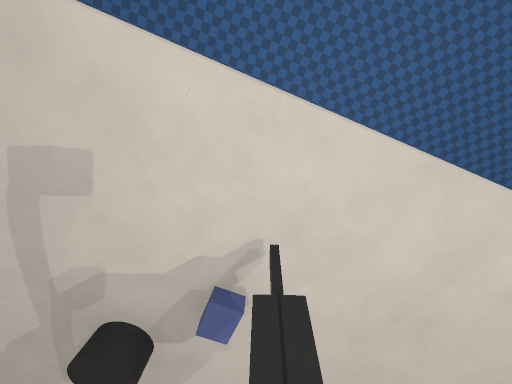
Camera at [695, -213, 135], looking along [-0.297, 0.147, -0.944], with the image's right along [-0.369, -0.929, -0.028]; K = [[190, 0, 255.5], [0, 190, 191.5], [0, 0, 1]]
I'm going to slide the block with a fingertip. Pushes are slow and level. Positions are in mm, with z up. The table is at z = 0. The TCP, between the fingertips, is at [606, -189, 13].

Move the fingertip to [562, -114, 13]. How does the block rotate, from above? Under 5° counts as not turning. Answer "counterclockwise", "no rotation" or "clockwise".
counterclockwise

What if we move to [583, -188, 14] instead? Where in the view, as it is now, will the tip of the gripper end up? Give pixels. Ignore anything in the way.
[282, 276]

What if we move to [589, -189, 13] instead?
[280, 268]

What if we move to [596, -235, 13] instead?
[336, 243]

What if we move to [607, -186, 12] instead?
[270, 251]

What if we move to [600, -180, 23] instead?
[266, 270]

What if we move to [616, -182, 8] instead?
[260, 241]
